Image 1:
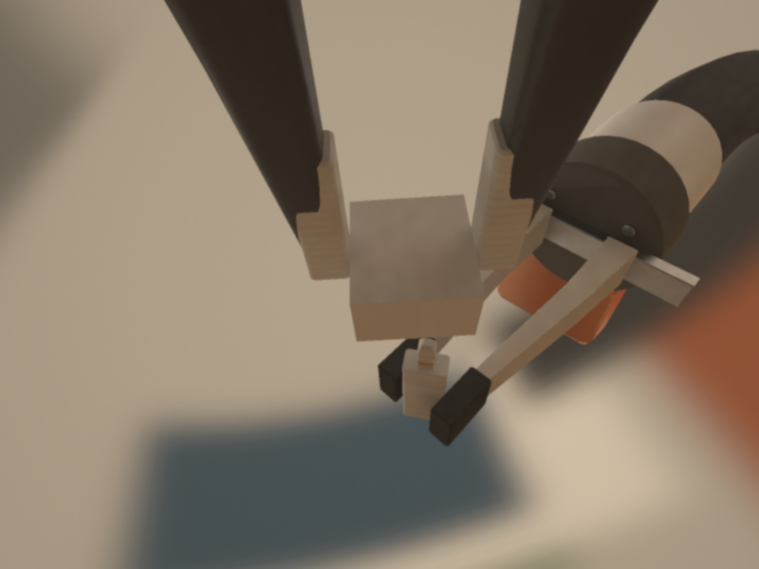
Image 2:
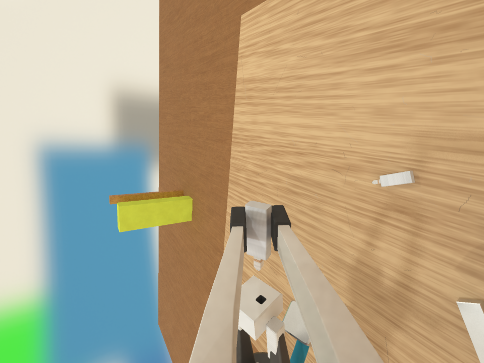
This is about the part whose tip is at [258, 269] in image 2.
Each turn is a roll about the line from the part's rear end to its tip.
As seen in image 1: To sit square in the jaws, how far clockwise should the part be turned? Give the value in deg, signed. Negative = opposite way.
32
